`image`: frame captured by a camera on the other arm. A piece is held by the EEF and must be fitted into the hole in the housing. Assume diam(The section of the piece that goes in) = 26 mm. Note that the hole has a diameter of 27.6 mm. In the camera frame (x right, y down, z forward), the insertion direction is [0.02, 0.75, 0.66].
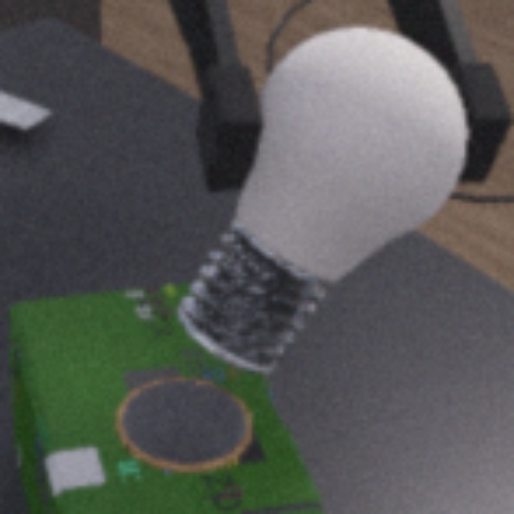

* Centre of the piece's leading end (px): (223,342)
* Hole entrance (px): (184,421)
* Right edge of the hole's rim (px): (246,426)
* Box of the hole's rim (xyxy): [122, 380, 246, 464]
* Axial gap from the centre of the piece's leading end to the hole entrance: 13 mm
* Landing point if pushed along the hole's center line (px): (218,388)

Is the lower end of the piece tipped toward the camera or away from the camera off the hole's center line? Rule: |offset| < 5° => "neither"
Toward

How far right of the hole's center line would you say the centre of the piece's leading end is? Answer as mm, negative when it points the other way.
7

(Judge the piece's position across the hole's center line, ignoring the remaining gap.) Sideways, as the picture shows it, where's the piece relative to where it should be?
Too far right

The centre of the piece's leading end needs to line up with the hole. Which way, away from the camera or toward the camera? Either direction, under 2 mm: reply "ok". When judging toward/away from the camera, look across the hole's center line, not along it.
Toward

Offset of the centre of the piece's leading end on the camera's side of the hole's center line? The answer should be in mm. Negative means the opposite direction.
-12

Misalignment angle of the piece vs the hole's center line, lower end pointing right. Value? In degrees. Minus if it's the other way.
-27.5

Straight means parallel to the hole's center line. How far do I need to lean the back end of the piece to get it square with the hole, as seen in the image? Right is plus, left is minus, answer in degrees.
-27.5°
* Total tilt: 33.4°
